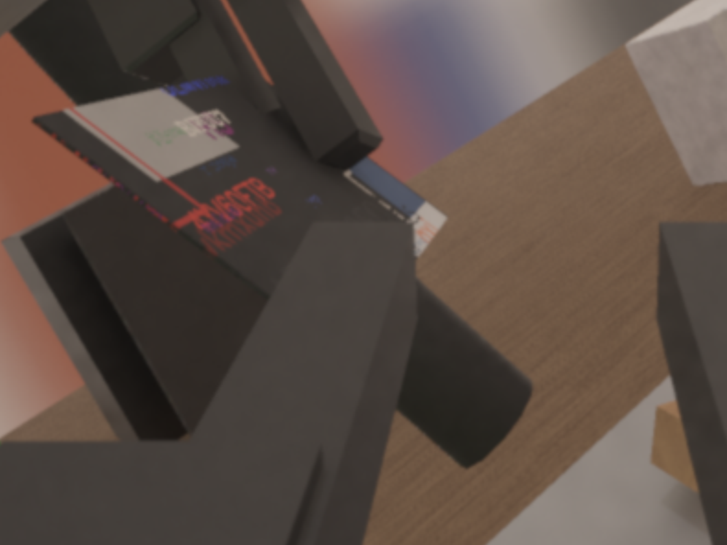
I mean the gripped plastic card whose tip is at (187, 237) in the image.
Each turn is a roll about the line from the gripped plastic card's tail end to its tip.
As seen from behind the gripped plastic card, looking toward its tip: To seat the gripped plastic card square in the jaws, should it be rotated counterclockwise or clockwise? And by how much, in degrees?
17° counterclockwise
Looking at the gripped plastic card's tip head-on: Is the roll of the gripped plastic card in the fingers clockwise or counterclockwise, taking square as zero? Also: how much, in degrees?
17° counterclockwise
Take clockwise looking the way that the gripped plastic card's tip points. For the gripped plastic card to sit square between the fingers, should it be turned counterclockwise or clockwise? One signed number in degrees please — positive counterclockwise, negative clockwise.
+17
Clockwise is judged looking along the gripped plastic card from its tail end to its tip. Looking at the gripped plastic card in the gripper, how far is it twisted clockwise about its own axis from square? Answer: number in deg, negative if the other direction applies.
+17
